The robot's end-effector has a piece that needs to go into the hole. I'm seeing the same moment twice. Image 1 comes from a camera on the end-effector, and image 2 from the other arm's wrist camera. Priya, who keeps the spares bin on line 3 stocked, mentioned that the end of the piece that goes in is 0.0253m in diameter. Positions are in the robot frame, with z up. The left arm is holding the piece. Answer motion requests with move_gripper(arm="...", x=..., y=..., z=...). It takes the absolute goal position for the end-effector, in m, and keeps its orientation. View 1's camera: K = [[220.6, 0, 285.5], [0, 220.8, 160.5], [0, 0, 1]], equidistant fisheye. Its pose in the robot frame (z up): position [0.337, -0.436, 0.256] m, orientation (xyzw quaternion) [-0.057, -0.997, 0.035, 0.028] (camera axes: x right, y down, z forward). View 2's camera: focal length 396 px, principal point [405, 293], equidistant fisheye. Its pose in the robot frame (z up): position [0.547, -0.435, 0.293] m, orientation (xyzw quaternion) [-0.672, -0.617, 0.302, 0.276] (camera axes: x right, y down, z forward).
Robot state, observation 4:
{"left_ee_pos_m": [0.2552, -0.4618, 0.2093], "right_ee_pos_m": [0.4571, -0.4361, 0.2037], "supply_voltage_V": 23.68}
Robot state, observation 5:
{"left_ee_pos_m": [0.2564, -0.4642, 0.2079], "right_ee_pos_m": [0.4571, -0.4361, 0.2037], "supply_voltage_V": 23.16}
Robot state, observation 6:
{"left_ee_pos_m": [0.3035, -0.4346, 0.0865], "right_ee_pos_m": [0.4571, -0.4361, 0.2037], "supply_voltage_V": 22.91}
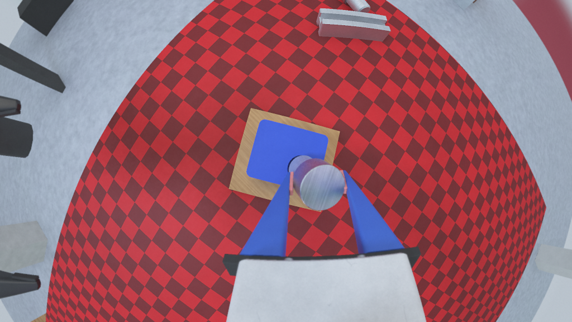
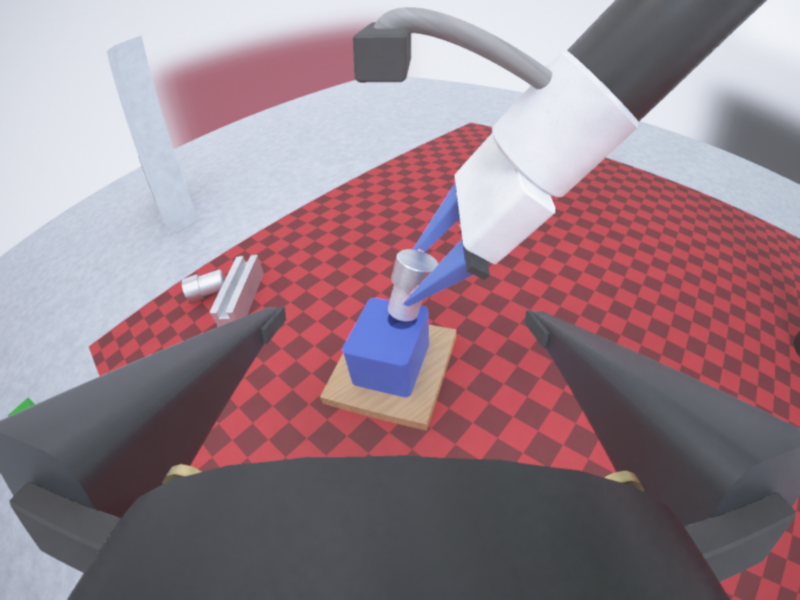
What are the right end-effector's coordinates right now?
[0.4571, -0.4361, 0.2037]
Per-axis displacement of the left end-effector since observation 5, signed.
[0.0471, 0.0296, -0.1214]
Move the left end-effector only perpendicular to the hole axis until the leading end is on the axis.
move_gripper(arm="left", x=0.3035, y=-0.4347, z=0.0865)
